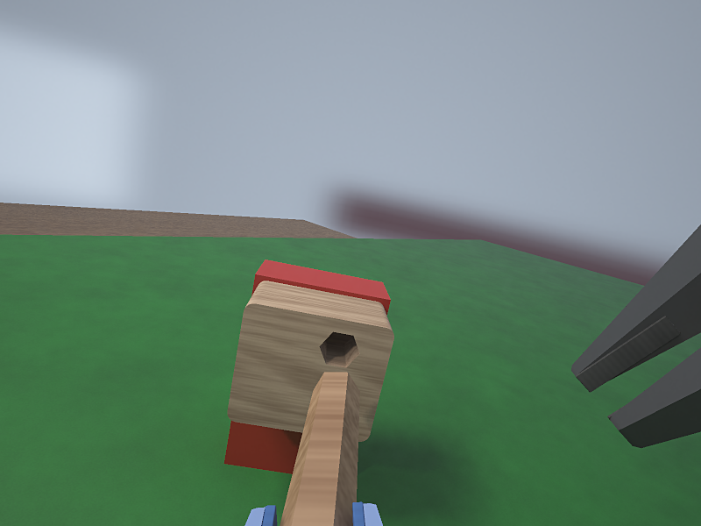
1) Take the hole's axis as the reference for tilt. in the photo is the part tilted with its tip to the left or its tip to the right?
right
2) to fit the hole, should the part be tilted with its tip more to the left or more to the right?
left
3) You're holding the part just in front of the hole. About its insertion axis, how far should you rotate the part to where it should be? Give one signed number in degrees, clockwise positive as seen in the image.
+13°
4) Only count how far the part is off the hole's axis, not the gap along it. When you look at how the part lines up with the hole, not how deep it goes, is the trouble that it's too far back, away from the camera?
Yes
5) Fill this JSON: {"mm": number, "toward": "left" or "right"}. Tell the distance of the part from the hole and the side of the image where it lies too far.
{"mm": 2, "toward": "left"}
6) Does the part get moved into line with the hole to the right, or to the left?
right
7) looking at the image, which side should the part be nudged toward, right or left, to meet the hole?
right
